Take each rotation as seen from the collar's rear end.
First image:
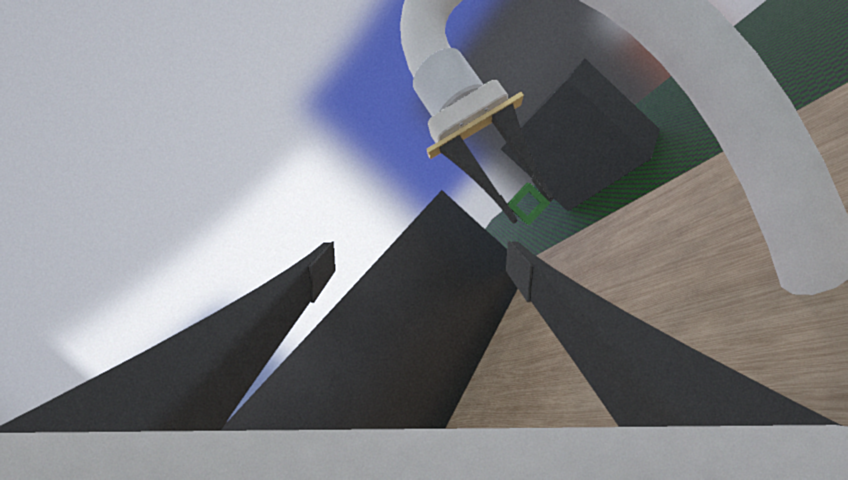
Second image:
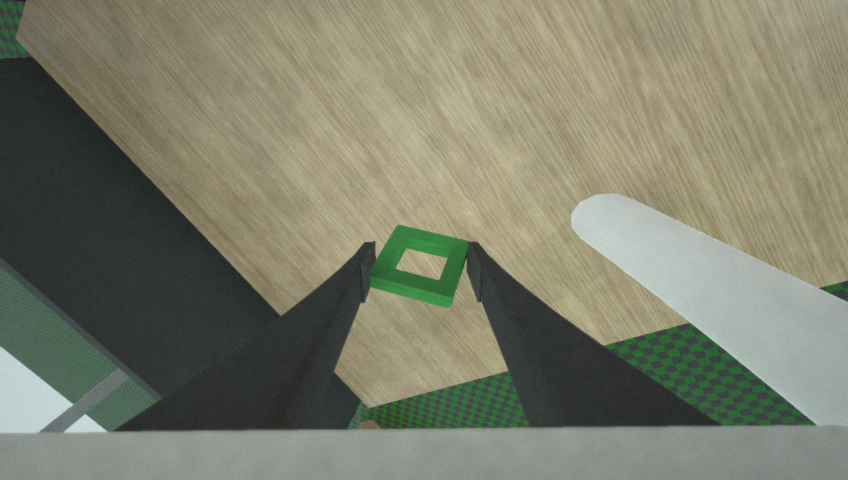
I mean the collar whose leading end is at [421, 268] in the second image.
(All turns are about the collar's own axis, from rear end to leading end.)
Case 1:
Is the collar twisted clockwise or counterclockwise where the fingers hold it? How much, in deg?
18 degrees clockwise
